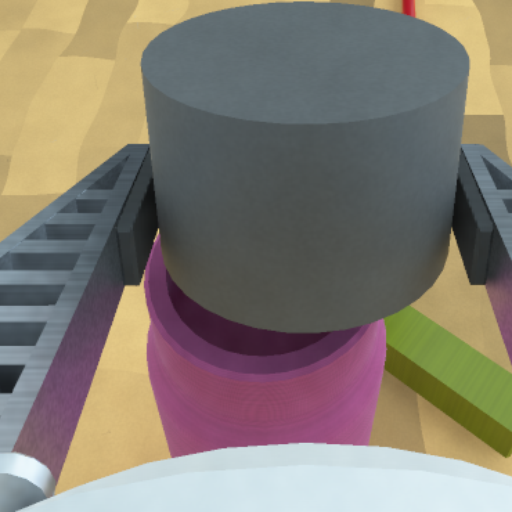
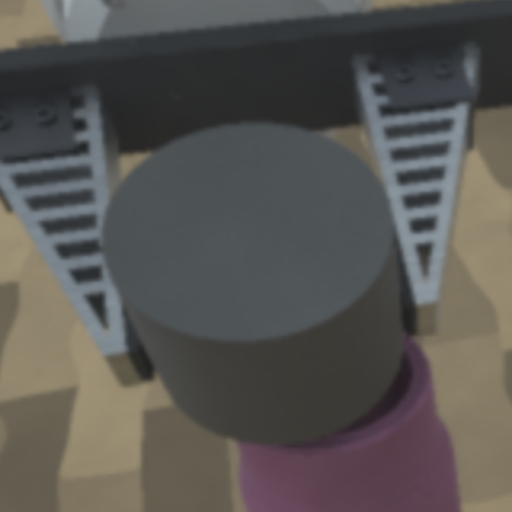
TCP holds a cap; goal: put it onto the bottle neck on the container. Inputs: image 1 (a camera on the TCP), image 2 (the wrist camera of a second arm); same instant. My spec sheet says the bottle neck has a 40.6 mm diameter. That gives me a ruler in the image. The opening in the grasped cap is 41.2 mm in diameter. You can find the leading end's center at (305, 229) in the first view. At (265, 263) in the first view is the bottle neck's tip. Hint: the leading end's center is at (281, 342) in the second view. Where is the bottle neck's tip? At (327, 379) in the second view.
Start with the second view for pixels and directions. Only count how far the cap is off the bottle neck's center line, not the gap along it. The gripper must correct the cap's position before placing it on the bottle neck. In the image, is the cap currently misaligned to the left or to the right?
To the left

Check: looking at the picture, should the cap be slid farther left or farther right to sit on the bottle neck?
Farther right

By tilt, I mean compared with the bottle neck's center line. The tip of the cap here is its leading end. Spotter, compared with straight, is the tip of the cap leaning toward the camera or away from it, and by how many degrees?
Away from the camera, 16°

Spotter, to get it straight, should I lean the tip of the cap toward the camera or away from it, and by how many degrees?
Toward the camera, 16°

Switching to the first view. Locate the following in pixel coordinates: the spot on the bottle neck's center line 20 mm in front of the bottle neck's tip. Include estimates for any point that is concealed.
(263, 184)

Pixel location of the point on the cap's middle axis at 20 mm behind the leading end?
(305, 117)

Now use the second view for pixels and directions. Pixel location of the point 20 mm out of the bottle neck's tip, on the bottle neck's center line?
(306, 293)

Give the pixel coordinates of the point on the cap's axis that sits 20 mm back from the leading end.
(262, 270)

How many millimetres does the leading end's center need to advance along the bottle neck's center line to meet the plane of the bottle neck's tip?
10 mm

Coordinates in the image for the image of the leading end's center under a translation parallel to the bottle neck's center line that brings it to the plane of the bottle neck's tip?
(293, 383)

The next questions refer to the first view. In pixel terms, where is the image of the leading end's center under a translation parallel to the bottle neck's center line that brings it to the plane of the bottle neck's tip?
(304, 266)

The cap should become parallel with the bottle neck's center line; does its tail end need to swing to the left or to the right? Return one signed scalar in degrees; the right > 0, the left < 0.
1
